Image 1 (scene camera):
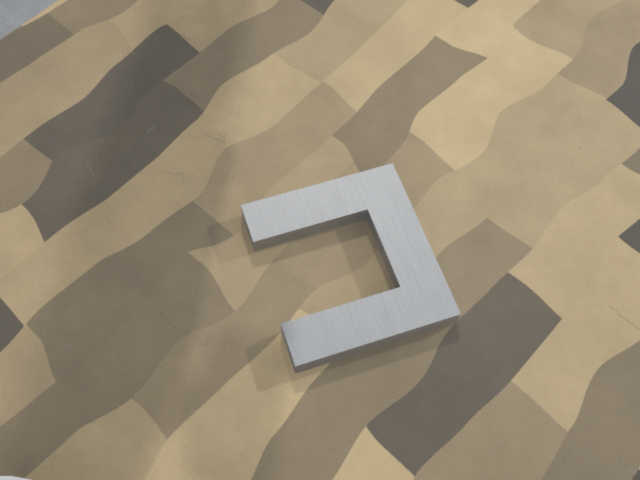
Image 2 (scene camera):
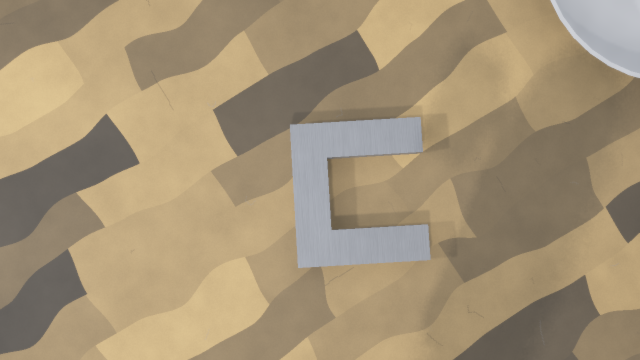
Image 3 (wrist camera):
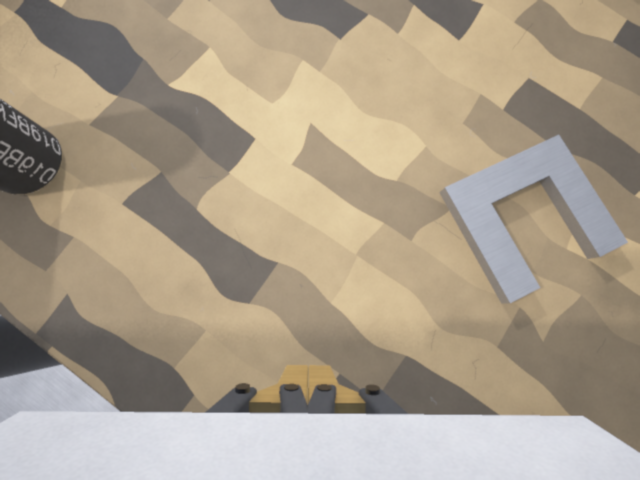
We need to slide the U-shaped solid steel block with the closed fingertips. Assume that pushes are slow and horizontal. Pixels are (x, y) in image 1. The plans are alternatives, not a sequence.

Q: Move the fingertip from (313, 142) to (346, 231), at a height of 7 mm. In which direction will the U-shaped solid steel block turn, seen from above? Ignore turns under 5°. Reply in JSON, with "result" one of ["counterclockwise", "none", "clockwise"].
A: {"result": "none"}

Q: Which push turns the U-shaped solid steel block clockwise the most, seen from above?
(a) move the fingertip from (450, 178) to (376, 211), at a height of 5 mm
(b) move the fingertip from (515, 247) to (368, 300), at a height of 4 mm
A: (b)

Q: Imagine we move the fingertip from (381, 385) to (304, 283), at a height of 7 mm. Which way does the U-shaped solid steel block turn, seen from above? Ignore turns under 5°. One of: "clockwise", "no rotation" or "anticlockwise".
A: clockwise
